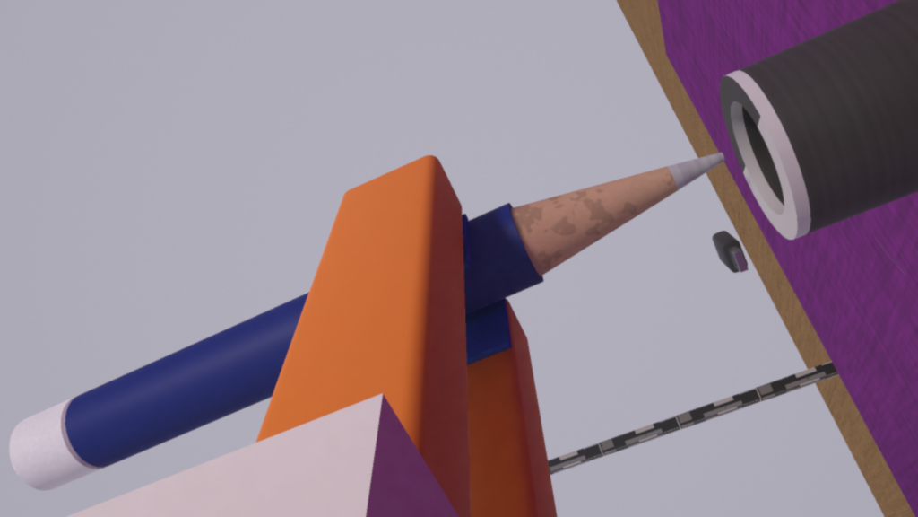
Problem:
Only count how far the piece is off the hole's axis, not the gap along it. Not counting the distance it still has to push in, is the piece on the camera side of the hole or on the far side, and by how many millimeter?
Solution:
On the far side, 5 mm.
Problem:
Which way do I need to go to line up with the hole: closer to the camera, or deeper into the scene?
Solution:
Closer to the camera.
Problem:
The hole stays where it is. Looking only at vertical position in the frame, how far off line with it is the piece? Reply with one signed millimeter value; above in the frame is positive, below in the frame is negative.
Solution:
+2 mm
